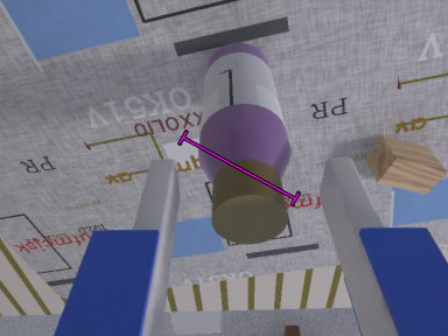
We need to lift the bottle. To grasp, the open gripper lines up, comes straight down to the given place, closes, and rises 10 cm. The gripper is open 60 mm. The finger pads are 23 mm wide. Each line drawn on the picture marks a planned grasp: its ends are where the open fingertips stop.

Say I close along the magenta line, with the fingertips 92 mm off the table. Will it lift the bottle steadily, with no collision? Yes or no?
Yes
